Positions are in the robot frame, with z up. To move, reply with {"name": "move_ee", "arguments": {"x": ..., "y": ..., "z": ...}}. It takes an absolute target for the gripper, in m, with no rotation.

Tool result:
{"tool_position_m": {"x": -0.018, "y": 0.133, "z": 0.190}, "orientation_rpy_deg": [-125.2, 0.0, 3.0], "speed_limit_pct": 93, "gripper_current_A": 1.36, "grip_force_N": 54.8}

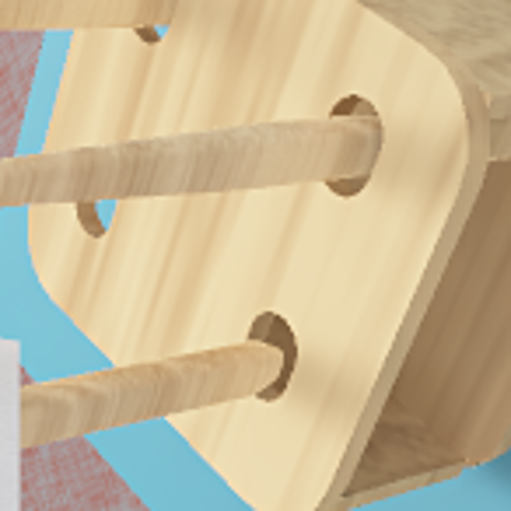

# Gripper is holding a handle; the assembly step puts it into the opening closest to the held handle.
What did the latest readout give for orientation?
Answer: [-125.2, 0.0, 3.0]
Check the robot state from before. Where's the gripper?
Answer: {"x": -0.018, "y": 0.133, "z": 0.190}
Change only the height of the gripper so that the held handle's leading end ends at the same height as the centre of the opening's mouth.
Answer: {"name": "move_ee", "arguments": {"x": -0.018, "y": 0.133, "z": 0.190}}
